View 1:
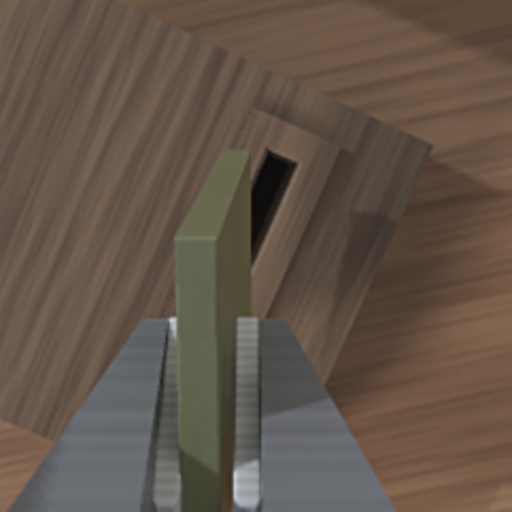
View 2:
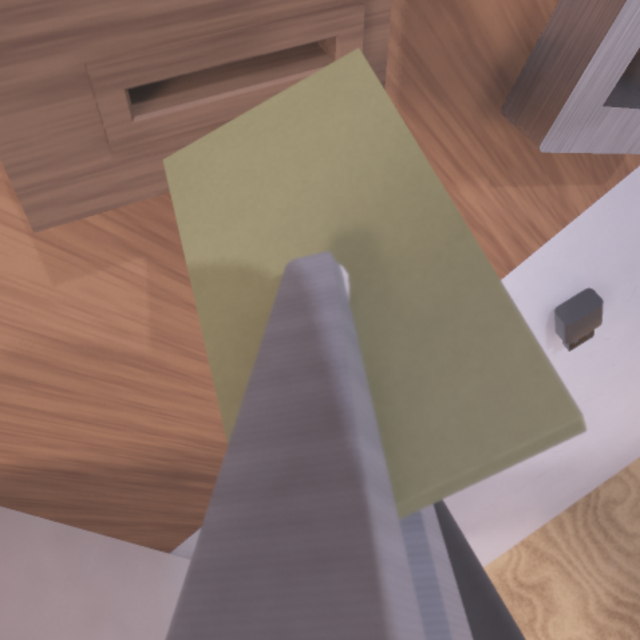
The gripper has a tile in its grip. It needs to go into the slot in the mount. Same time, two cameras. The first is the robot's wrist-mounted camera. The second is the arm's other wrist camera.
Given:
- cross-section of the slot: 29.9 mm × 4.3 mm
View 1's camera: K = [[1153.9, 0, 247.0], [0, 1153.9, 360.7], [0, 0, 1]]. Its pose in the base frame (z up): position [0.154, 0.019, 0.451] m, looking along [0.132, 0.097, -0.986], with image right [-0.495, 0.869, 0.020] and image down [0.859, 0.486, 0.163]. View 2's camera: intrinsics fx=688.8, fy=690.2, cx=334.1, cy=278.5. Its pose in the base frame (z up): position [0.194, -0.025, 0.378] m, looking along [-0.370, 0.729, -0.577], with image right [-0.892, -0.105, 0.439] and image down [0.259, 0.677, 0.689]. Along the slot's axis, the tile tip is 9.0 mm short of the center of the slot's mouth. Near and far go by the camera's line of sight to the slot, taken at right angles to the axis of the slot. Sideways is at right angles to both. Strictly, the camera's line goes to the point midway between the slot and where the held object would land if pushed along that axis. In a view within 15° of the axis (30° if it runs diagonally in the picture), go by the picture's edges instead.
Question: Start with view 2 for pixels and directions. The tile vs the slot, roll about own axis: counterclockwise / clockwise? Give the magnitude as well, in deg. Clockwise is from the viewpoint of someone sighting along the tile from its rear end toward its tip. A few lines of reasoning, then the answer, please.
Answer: Across its tip, its midline runs from (169, 166) to (362, 56)
Matched to the slot, that would run from (151, 132) to (369, 94)
So it's rolled about 24° counterclockwise
Answer: counterclockwise, 24°
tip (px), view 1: (238, 266)
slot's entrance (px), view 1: (237, 261)
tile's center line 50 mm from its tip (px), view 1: (203, 399)
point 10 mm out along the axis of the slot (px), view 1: (238, 267)
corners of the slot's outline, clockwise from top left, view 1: (268, 149), (299, 163), (207, 370), (178, 357)
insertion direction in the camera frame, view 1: [-0.02, -0.16, 0.99]
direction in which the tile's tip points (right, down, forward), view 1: [0.05, -0.30, 0.95]
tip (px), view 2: (264, 113)
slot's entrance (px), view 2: (239, 77)
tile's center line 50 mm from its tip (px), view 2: (402, 455)
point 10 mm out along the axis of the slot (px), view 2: (267, 118)
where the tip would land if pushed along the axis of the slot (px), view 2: (239, 76)
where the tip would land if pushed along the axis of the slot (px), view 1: (237, 261)
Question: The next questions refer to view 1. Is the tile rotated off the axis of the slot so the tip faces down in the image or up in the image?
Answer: up
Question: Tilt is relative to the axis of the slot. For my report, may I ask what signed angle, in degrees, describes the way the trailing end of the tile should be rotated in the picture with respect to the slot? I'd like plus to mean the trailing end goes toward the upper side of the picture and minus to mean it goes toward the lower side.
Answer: +8°
